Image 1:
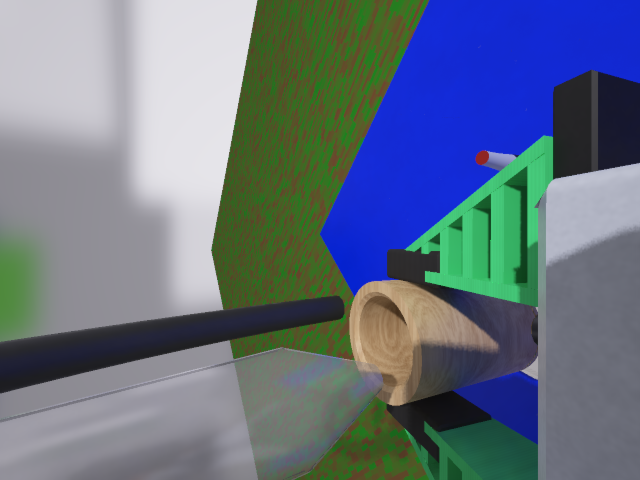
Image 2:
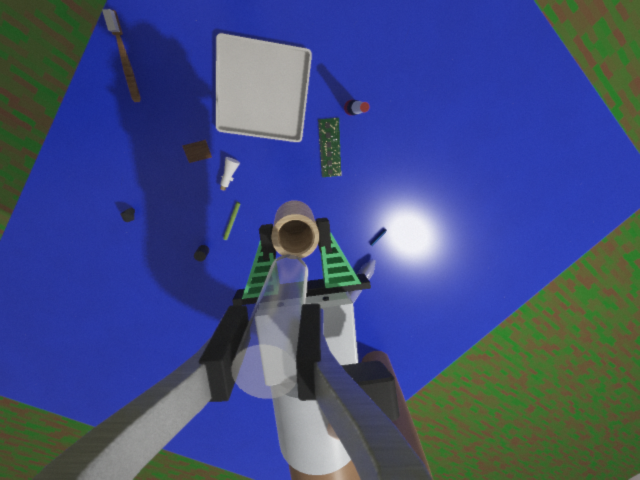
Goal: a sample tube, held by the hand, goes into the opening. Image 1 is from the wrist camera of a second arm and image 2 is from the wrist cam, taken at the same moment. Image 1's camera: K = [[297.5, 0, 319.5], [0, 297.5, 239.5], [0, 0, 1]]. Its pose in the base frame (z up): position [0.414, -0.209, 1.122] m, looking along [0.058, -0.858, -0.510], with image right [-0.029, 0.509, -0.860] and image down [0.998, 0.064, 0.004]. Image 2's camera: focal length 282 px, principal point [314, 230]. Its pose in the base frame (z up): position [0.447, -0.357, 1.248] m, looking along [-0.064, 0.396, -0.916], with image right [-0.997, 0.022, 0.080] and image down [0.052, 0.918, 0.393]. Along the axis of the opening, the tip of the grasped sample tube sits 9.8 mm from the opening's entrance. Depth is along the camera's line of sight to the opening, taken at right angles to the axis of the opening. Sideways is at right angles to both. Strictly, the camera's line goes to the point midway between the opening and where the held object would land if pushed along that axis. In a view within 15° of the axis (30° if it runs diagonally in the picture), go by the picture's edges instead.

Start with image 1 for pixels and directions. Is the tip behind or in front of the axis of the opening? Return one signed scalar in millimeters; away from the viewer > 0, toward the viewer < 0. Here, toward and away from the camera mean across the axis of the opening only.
-9

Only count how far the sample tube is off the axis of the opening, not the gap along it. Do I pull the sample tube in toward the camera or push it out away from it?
Push it out away from the camera, 9 mm.

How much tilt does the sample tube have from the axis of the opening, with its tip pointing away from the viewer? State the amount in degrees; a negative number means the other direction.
-3

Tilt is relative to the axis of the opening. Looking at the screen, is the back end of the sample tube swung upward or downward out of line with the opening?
downward

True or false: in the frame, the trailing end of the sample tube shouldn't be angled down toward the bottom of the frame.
True

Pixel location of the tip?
[375, 376]

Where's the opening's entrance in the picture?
[379, 340]

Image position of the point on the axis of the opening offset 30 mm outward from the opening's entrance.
[280, 356]

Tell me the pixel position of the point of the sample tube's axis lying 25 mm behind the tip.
[275, 411]

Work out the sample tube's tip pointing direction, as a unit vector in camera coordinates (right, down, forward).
[0.91, -0.09, 0.41]

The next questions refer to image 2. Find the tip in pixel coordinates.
[292, 258]

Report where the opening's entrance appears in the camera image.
[295, 237]

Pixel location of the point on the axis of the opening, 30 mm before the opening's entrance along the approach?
[296, 252]

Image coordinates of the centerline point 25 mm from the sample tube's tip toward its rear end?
[288, 274]

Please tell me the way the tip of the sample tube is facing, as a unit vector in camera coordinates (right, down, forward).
[0.02, -0.30, 0.95]

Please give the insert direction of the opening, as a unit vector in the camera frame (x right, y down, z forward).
[-0.08, -0.30, 0.95]

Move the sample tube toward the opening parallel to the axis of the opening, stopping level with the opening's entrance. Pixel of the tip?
[292, 253]

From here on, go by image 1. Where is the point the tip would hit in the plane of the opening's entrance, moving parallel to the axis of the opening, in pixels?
[407, 369]
